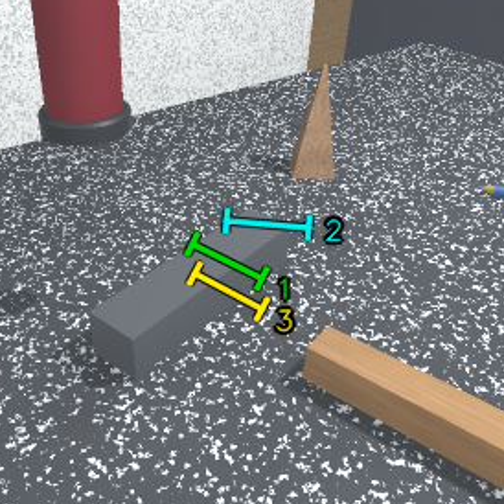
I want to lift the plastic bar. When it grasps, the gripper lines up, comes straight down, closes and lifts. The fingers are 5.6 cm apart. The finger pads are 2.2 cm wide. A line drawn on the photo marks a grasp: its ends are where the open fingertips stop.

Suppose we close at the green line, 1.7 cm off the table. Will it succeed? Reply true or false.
true
